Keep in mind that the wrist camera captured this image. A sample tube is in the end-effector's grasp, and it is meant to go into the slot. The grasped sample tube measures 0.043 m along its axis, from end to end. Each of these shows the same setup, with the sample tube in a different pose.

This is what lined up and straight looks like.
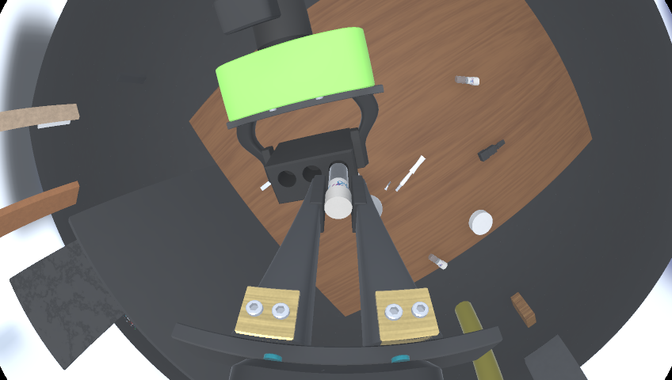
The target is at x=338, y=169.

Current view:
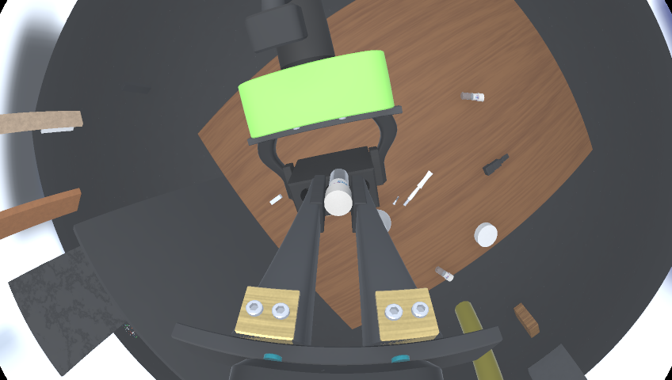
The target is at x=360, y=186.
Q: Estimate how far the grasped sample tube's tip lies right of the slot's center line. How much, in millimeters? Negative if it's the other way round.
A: -14

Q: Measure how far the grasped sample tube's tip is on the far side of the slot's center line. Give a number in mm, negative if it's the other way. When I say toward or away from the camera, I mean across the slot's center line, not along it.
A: -11

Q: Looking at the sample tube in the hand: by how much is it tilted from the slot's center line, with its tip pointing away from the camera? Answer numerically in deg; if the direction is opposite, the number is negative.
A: 7
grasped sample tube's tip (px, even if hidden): x=339, y=176
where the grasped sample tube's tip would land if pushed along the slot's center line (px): x=339, y=174

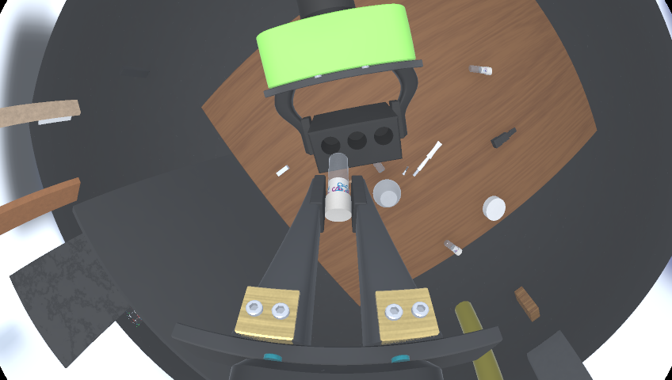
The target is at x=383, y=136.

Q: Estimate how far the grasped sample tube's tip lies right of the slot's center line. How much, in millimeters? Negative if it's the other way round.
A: -34

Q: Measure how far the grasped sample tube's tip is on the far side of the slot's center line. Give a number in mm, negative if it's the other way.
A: 3

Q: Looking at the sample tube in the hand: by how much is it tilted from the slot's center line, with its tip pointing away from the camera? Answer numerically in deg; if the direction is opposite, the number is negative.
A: -20
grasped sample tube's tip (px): x=338, y=158
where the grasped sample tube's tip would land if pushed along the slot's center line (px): x=338, y=150

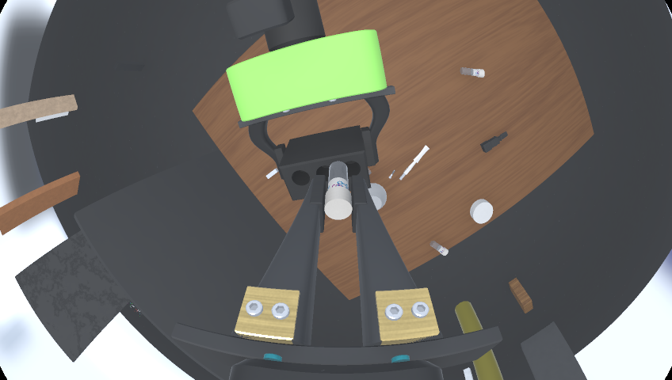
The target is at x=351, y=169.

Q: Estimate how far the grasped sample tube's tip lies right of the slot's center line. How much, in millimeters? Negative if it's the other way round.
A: -9

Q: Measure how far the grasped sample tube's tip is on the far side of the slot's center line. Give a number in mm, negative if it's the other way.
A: -6

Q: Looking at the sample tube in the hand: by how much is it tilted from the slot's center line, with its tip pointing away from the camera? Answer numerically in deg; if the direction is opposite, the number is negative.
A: 1
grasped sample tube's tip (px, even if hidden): x=338, y=168
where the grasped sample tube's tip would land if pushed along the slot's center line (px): x=338, y=162
